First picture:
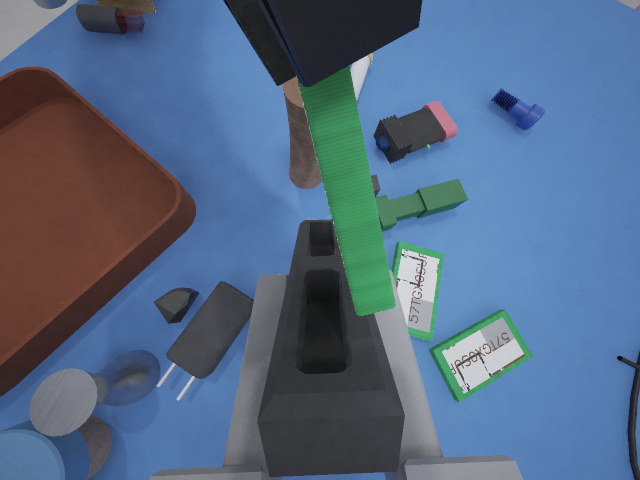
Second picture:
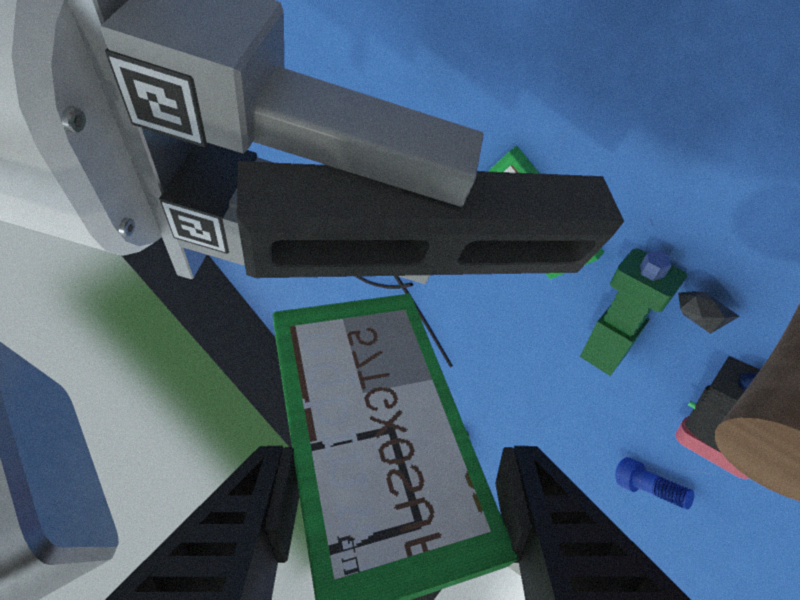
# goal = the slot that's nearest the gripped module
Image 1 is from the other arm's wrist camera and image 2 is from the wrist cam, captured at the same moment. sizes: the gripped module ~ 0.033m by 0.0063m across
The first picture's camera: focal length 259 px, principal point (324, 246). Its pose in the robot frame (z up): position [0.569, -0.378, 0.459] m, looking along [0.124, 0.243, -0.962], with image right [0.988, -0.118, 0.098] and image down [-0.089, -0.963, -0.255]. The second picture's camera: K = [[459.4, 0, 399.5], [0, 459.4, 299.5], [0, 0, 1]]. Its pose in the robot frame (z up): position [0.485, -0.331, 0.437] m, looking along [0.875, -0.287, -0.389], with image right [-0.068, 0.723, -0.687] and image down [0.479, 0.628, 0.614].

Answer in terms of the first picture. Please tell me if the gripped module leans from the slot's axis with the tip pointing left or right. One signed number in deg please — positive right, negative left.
+13
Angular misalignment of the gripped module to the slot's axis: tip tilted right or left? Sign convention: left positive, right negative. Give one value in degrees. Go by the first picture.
-13
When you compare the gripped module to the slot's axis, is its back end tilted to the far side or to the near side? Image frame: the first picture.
far side
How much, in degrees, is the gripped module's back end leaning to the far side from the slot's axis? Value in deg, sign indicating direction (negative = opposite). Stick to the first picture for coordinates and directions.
+5
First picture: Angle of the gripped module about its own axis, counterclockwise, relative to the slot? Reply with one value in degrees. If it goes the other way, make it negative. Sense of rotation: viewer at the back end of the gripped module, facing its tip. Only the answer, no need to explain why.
+1
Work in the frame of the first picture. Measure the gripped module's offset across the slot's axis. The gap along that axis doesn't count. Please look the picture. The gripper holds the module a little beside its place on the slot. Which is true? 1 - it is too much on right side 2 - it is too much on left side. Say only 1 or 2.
1
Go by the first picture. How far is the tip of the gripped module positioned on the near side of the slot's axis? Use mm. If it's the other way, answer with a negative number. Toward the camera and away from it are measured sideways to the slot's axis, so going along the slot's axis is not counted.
+1
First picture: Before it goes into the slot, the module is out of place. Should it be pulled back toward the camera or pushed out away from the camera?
Pushed out
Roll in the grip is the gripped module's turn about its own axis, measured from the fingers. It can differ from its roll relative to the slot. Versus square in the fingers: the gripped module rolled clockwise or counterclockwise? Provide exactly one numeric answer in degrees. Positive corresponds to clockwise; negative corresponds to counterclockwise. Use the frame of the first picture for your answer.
+8
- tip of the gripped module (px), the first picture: (360, 270)
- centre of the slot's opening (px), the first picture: (321, 306)
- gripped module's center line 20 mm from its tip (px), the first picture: (338, 177)
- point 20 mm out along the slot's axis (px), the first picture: (317, 226)
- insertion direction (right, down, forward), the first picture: [0.04, 0.91, 0.40]
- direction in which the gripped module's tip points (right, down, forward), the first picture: [0.25, 0.92, 0.30]
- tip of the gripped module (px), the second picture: (344, 310)
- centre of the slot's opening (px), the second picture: (352, 254)
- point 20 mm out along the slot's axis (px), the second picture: (361, 331)
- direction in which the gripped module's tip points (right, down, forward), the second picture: [-0.28, -0.74, 0.61]
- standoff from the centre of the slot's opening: 10 mm
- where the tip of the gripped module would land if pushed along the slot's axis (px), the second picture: (340, 274)
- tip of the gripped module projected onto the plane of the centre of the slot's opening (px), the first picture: (359, 309)
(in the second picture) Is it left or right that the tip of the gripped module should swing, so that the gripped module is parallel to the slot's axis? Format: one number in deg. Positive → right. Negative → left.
+8
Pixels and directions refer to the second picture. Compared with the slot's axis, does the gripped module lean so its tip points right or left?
left
